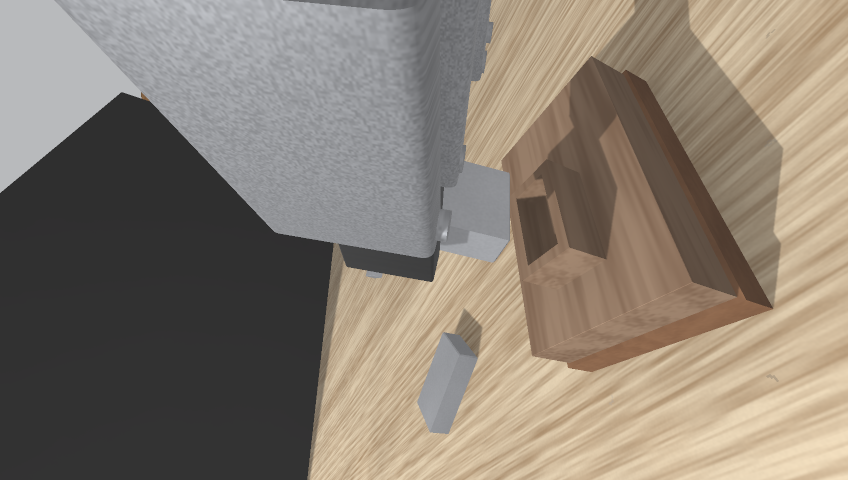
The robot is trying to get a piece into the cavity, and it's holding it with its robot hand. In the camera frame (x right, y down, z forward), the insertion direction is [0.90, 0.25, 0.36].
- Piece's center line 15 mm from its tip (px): (446, 202)

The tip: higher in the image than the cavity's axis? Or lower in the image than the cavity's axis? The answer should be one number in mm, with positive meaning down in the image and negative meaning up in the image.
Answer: 2

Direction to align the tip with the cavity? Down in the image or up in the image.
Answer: Up
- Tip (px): (503, 217)

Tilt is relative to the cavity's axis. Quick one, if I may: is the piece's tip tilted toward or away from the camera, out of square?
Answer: Toward

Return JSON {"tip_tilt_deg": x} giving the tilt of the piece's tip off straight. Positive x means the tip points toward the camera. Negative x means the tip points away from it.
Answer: {"tip_tilt_deg": 14}
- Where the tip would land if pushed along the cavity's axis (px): (537, 228)
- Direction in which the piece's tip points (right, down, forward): [0.97, 0.23, 0.11]
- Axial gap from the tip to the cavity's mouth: 11 mm
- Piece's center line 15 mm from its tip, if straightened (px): (451, 200)

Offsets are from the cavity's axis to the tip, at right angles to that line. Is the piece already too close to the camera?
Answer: Yes
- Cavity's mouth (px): (534, 218)
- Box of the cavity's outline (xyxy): [516, 173, 557, 265]
